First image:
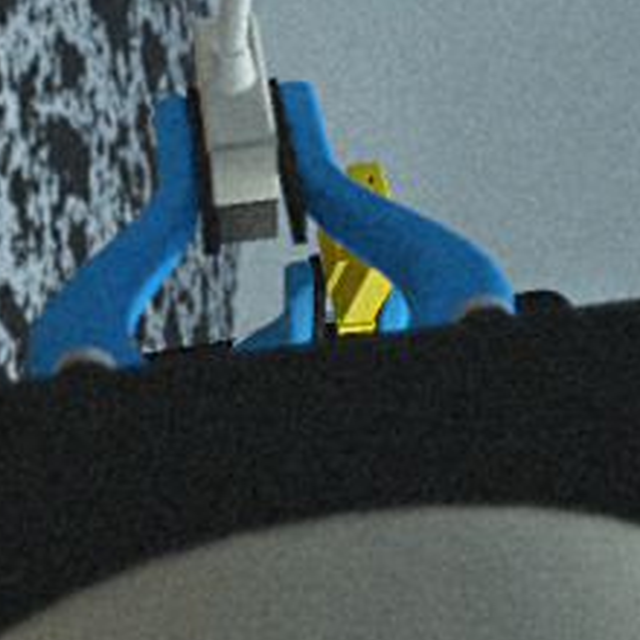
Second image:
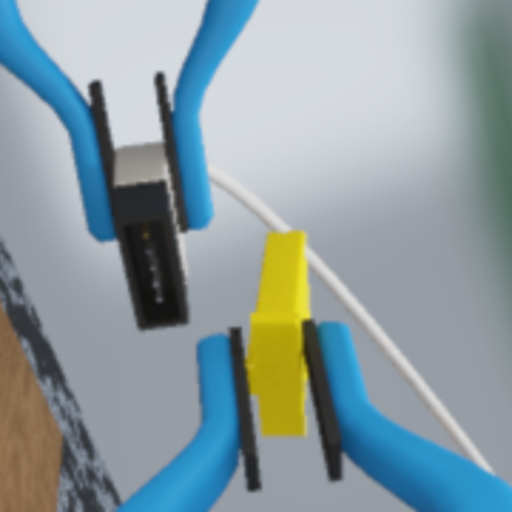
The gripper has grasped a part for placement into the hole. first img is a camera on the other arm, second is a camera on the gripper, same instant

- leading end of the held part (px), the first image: (376, 211)
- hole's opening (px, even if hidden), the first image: (239, 177)
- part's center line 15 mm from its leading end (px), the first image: (353, 257)
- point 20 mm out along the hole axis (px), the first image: (243, 243)
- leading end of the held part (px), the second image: (289, 282)
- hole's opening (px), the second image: (152, 274)
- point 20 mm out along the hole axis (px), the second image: (154, 352)
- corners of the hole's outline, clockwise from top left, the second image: (121, 225), (162, 219), (181, 319), (144, 324)
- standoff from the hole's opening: 10.7 mm
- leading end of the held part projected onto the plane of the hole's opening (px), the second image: (281, 243)
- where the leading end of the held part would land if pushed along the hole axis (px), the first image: (382, 174)
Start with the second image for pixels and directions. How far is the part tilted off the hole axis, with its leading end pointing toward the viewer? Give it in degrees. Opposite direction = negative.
1
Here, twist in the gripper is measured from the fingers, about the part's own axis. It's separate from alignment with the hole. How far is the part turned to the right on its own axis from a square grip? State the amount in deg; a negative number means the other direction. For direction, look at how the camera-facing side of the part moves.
0
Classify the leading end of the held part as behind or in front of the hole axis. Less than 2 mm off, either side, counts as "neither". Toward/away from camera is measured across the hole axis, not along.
in front
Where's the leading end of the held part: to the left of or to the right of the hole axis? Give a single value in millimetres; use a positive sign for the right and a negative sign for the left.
20.3
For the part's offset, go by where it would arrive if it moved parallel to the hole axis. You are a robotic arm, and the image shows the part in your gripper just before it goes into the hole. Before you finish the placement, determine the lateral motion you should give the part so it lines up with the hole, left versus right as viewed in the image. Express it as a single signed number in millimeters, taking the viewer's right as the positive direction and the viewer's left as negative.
-20.3 mm
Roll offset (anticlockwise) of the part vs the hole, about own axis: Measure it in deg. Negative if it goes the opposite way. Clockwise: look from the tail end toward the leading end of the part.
-2
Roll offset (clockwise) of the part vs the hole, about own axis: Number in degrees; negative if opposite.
2
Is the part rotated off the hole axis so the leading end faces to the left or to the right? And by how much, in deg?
10° right
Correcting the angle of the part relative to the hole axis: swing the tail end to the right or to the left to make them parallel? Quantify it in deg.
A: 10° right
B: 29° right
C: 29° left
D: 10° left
A
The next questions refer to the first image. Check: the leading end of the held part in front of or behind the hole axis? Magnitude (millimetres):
1.7 mm behind
